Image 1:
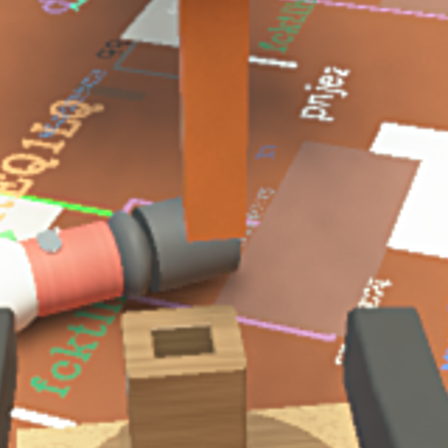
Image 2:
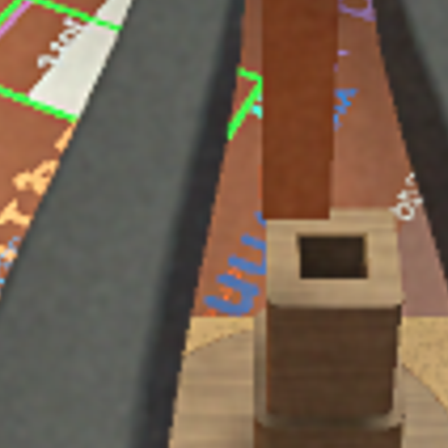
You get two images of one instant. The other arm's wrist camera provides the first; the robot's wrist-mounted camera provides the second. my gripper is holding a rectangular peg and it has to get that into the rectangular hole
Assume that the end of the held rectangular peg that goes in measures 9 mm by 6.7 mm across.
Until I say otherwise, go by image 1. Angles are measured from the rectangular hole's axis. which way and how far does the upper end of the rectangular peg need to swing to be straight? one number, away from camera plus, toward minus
+3°
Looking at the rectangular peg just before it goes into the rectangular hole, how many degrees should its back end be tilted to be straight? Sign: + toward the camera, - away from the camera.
-3°
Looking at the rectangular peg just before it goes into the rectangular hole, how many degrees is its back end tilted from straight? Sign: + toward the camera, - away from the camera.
+3°
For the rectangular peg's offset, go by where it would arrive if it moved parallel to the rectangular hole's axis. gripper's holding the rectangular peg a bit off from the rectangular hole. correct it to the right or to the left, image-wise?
to the left
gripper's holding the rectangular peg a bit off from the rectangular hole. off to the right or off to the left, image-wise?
to the right
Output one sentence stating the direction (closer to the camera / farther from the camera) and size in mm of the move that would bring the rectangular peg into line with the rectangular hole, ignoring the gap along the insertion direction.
Move it 6 mm closer to the camera.
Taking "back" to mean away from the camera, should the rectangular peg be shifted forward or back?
forward
